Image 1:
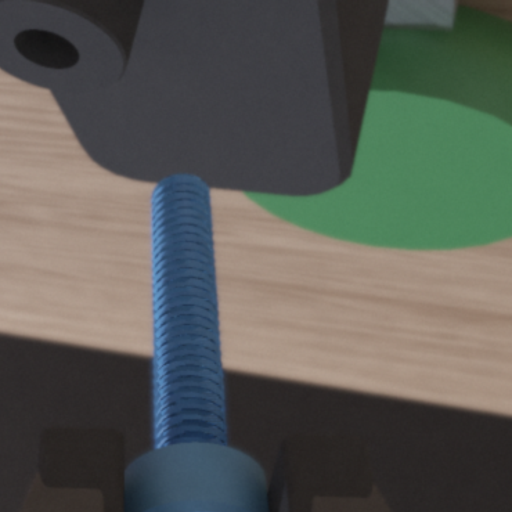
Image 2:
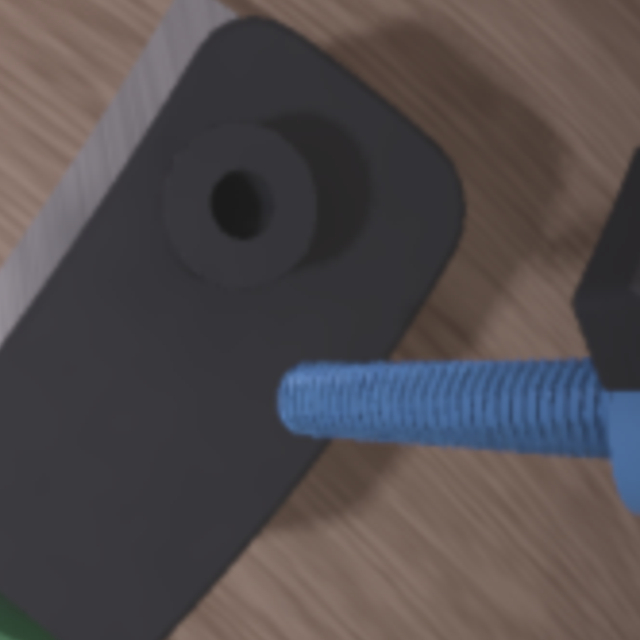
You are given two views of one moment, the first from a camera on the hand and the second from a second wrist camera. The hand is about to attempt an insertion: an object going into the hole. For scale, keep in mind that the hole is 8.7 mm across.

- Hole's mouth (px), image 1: x=46, y=49
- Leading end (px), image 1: x=180, y=195
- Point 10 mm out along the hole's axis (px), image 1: x=26, y=119
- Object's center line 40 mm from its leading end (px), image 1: x=190, y=438
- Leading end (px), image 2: x=301, y=398
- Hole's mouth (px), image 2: x=242, y=204
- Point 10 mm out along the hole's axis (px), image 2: x=256, y=199
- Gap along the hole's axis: 11.3 mm
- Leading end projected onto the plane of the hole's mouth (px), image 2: x=282, y=385
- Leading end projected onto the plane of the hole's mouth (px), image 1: x=199, y=118

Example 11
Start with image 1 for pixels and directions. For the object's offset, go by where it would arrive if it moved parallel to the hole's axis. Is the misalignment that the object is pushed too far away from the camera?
Yes

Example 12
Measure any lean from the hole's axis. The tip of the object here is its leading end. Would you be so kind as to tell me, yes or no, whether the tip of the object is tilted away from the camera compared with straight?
Yes

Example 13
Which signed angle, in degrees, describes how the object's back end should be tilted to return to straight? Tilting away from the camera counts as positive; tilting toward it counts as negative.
+27°

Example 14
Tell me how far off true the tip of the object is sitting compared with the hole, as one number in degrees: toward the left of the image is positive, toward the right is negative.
9°

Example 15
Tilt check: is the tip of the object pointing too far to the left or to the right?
left
